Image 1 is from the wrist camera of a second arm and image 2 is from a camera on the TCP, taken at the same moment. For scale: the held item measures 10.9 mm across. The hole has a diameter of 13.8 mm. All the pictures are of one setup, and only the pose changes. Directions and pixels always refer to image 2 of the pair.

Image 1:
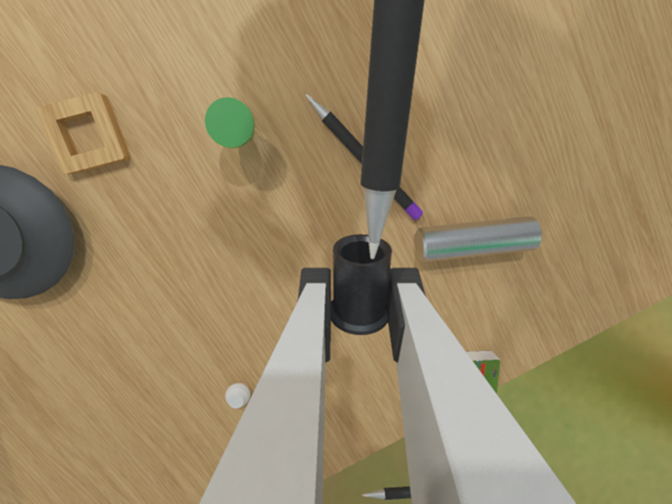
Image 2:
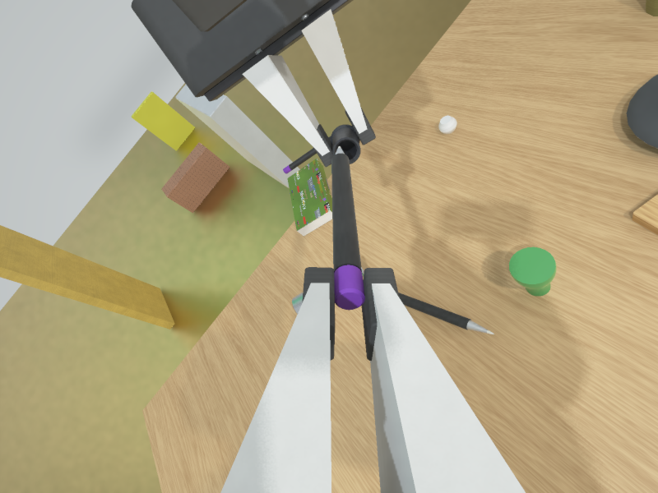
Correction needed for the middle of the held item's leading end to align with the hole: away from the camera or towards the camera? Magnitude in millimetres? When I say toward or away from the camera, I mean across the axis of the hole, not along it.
away, 3.6 mm

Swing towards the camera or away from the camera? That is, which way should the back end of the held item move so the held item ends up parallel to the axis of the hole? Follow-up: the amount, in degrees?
towards, 4°
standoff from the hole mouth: 0.2 mm

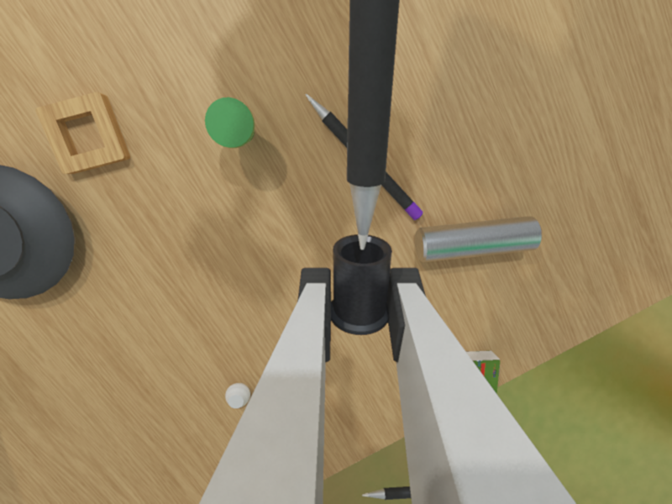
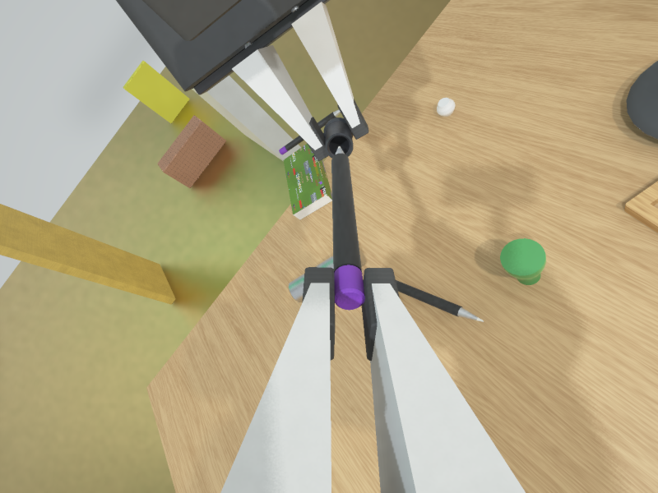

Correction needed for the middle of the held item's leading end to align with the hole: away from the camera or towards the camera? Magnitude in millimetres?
0.0 mm

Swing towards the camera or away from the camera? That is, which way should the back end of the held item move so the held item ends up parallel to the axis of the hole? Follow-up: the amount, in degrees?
0°
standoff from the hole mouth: 0.1 mm
